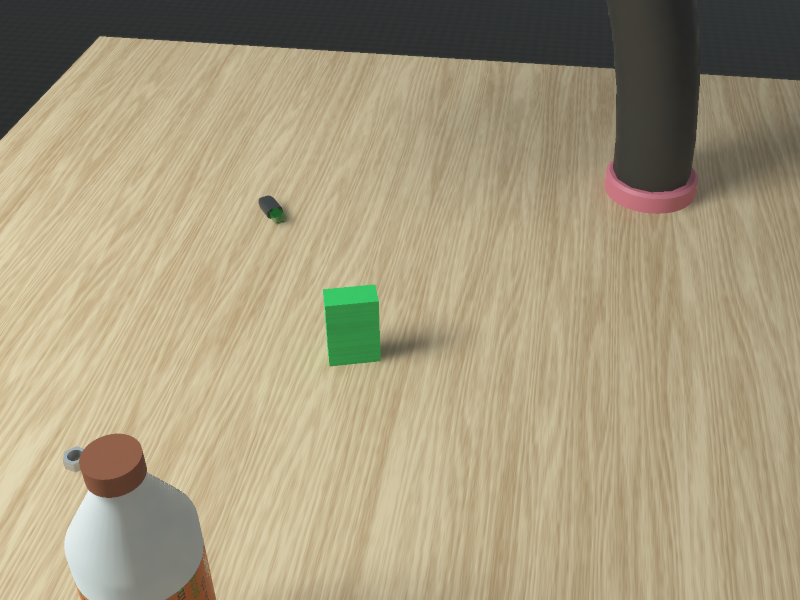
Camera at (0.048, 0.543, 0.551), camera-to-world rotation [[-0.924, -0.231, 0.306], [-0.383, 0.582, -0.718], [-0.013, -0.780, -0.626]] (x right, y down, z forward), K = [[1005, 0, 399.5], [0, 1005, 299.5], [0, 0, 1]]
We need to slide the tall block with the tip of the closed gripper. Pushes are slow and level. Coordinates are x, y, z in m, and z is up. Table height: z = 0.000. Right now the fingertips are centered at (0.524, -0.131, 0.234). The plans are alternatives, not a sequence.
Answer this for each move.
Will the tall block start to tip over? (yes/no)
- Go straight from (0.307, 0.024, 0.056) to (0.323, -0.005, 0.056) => yes
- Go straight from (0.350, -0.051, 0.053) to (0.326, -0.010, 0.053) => yes
